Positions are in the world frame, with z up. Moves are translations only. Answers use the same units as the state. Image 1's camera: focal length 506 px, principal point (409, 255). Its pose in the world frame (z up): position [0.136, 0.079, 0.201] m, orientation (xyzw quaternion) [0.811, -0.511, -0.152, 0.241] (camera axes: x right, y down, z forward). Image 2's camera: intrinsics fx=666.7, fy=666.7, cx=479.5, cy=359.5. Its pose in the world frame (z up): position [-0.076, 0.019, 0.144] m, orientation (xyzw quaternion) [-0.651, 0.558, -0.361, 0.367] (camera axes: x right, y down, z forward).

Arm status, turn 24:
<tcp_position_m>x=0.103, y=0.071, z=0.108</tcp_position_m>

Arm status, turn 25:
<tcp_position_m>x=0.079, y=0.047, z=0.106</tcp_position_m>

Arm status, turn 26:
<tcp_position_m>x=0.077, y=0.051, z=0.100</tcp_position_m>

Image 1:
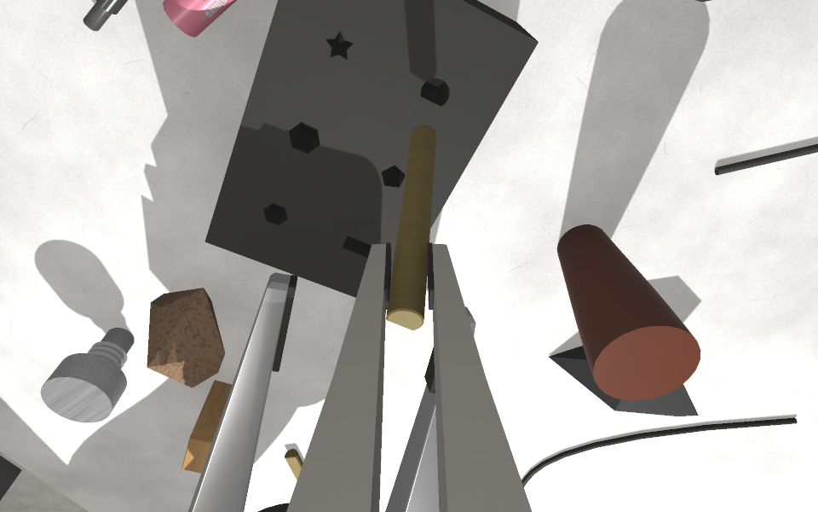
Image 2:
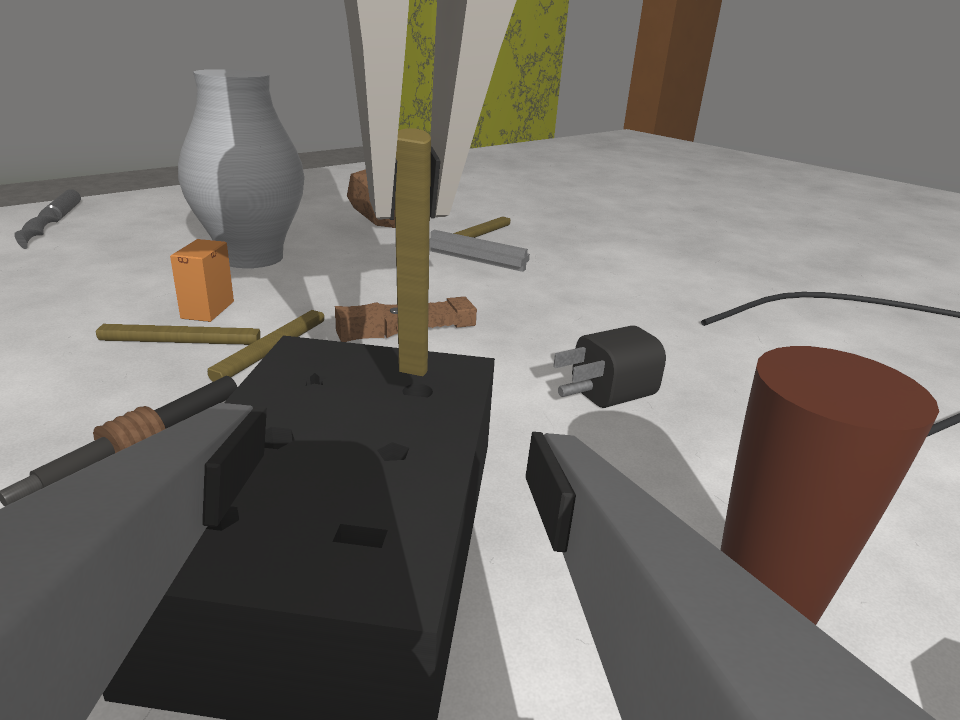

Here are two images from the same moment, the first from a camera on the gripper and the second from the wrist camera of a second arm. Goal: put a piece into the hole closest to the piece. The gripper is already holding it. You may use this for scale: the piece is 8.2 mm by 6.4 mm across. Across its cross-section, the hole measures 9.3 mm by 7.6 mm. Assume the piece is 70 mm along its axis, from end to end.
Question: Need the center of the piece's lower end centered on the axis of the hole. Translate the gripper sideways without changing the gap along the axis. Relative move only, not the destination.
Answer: x=0.010, y=0.001, z=0.000
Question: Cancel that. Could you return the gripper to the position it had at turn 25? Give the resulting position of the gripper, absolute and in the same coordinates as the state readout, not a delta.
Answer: x=0.079, y=0.047, z=0.106
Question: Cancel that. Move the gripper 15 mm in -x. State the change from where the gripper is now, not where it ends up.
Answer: x=-0.015, y=0.000, z=0.000
